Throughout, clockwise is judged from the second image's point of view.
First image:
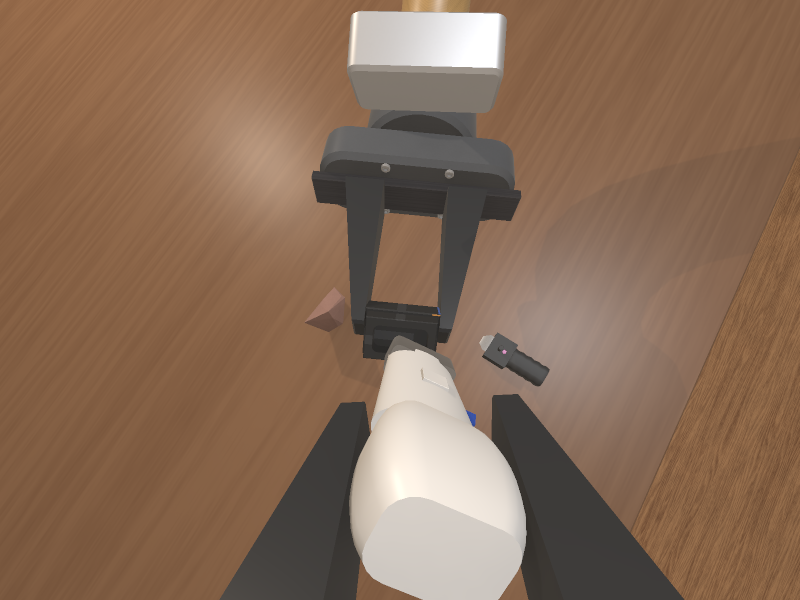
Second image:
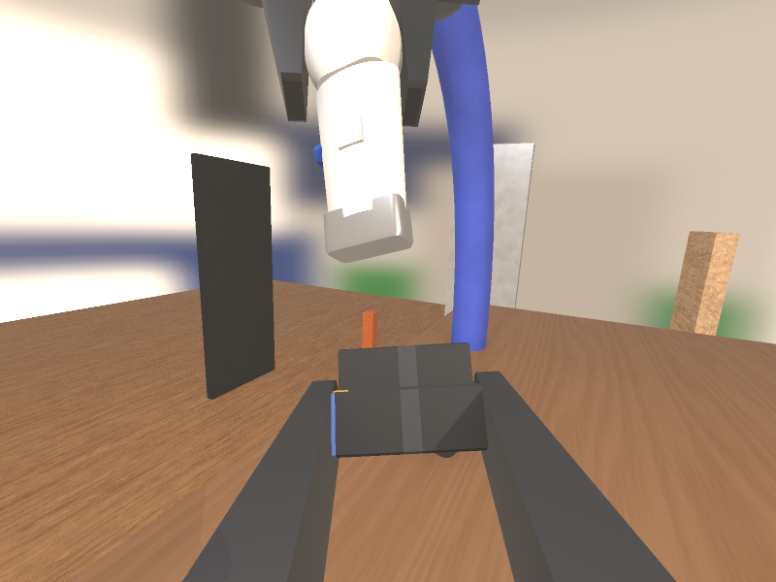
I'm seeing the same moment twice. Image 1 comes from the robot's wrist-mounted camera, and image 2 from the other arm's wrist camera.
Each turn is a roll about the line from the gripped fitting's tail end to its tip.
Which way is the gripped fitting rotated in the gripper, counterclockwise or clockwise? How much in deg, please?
30.2° counterclockwise
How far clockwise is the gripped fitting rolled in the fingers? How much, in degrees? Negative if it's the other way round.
-30.2
